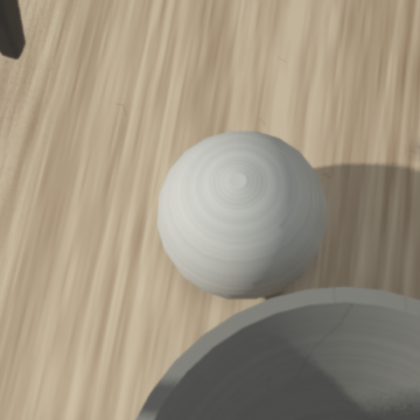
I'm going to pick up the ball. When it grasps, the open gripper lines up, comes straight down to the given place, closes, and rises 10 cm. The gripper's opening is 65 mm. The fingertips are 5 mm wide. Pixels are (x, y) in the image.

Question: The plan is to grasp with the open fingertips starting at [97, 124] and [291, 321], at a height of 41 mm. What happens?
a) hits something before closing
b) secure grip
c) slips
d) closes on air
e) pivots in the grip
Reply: d
